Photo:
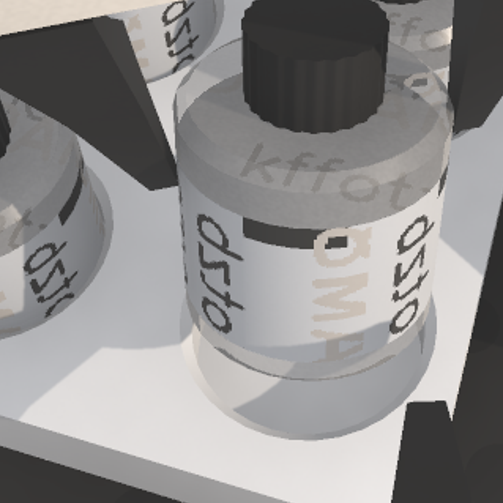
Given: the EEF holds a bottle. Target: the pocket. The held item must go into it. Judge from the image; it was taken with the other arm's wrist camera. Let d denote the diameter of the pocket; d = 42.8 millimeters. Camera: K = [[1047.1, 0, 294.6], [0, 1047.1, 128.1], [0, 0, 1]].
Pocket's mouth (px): [307, 317]
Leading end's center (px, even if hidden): [308, 292]
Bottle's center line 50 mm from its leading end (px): [314, 43]
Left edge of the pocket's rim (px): [190, 322]
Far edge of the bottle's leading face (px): [303, 219]
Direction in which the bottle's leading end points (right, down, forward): [-0.01, 0.80, 0.60]
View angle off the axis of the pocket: 29°
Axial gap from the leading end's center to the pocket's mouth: 13.1 mm
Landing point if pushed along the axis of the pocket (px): [309, 330]
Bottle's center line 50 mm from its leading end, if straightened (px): [299, 99]
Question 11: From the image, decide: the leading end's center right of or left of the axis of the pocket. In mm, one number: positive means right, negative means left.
0.3
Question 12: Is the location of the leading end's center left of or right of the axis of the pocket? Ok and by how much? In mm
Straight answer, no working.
Right, 0.3 mm
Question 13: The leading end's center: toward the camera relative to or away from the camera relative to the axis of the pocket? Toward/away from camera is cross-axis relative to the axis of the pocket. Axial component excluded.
Toward
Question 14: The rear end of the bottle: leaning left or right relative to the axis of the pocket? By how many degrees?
Right, 3°
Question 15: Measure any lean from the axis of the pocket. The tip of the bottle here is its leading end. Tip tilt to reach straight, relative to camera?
14° away from the camera.
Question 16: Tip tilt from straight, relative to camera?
14° toward the camera.
